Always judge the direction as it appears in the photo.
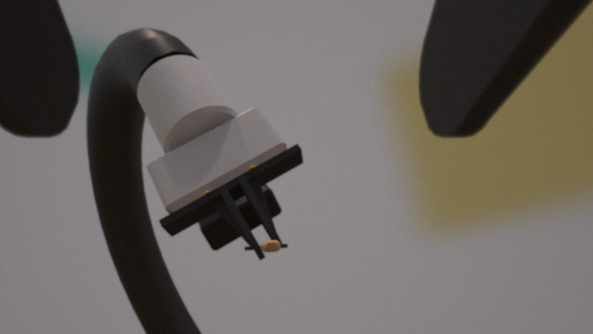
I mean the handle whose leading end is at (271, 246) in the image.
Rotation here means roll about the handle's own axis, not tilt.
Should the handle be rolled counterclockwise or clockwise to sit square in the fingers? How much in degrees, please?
Counterclockwise, 26 degrees
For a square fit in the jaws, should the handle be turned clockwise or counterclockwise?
Counterclockwise
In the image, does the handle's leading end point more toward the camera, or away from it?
Toward
